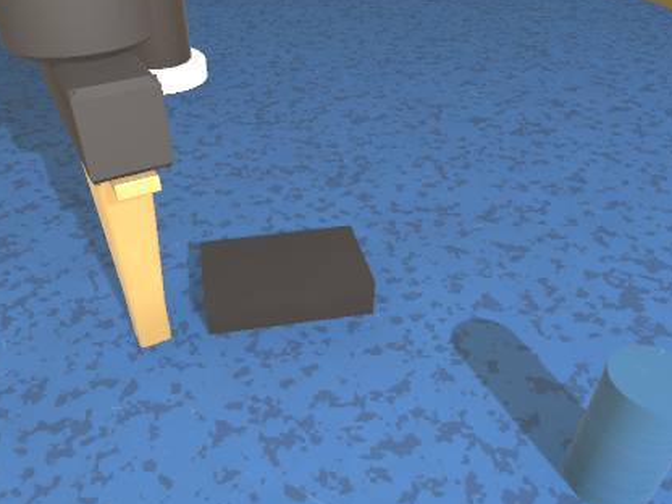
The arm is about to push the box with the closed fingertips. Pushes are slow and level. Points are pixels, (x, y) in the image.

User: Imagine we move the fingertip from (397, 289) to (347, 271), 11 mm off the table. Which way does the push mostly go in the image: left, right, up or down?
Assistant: left

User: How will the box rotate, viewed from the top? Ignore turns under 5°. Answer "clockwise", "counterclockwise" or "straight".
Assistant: counterclockwise
